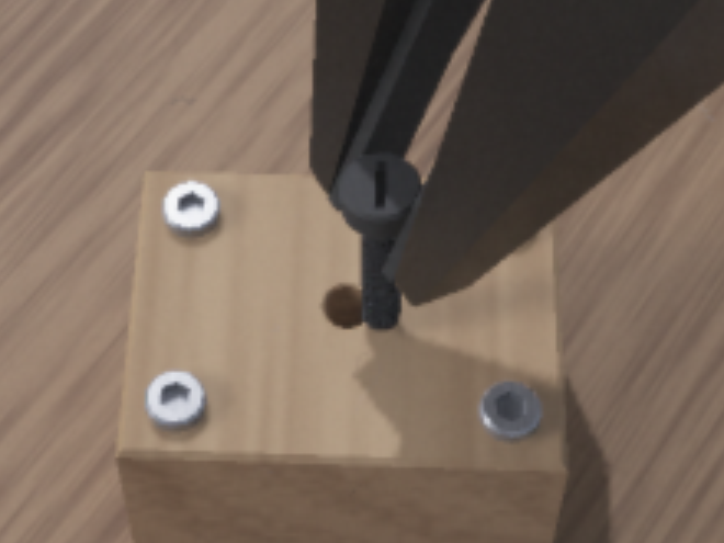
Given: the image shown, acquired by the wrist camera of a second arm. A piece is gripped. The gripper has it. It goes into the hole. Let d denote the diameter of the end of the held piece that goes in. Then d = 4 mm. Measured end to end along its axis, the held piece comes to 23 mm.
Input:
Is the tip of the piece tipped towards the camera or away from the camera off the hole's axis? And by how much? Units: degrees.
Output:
Towards, 2 degrees

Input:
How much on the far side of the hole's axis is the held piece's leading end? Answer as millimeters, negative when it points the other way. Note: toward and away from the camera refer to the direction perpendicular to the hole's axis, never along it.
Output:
-2

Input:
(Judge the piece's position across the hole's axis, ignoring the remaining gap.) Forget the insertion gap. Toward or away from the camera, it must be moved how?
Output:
Away from the camera
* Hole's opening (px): (348,306)
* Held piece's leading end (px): (381,315)
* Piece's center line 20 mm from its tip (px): (380,204)
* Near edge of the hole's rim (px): (347,327)
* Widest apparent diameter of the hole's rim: 48 px
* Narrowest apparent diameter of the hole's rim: 42 px
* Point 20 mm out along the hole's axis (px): (349,201)
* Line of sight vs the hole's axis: 29 degrees
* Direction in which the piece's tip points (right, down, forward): [0.04, 0.63, 0.78]
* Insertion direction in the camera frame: [0.02, 0.60, 0.80]
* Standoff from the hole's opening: 1 mm
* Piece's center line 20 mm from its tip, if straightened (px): (385,210)
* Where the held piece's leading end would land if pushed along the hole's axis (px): (381,322)
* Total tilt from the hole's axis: 2 degrees
